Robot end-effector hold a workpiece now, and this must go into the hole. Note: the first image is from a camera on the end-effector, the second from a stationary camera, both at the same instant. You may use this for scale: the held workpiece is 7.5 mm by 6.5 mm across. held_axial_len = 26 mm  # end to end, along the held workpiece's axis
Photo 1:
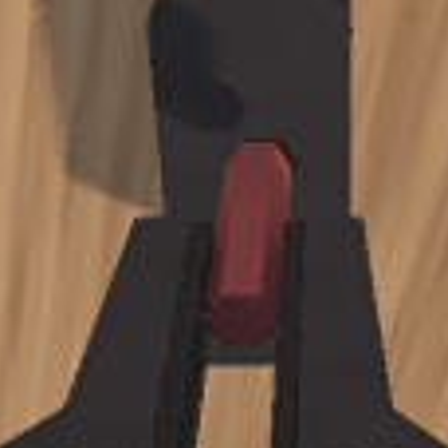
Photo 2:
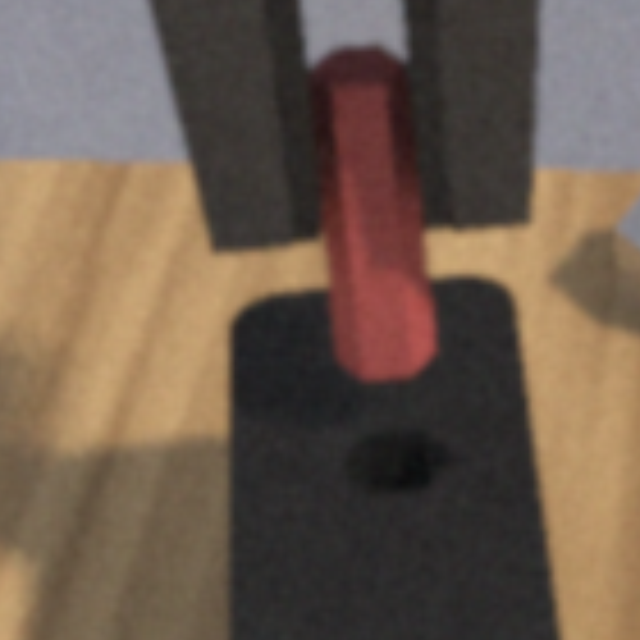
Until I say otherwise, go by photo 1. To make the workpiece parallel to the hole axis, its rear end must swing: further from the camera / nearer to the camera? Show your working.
If it were straight, the workpiece would be seen about 38° from end-on
It's seen about 34° from end-on
Its rear end leans 38 - 34 = 4° nearer to the camera, so its leading end points further from the camera
Answer: Further

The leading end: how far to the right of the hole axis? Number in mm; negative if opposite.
-0.5

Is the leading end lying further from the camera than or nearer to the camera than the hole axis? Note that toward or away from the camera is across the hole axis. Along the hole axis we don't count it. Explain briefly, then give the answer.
Photo 1: leading end at (259,166), hole at (263,165)
Photo 2: leading end at (387,358), hole at (396,461)
Let g be the gap along the axis, d the offset away from photo 1's camera, and s the offset to the right in photo 1
s ≈ -0.5 mm
In photo 1 it looks 0.1 mm out along the axis: 0.61 g + 0.79 d = 0.1
In photo 2 it looks 8.0 mm out along the axis: 0.78 g - 0.63 d - 0.08 s = 8.0
Solving: g = 6.3 mm, d = -4.8 mm
Answer: Nearer
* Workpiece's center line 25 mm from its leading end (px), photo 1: (241,316)
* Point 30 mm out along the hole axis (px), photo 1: (245,356)
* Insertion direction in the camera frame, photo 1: [0.00, -0.46, 0.89]
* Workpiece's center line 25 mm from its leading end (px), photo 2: (358,73)
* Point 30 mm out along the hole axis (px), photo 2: (362,137)
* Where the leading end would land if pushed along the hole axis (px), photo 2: (393,422)
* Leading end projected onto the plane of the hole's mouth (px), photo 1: (262,132)
